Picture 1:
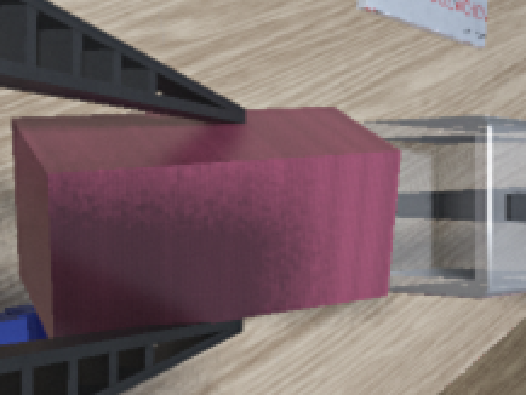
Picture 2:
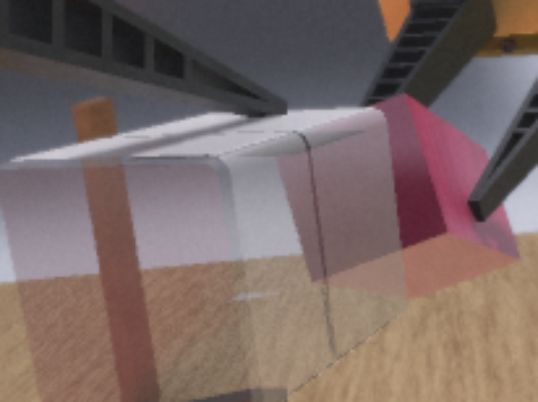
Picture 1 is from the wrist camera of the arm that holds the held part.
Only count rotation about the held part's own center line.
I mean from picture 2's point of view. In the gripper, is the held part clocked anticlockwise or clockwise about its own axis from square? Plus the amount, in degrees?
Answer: anticlockwise, 21°
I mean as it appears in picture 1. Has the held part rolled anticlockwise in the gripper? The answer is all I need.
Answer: no
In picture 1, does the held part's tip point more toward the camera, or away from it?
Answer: away
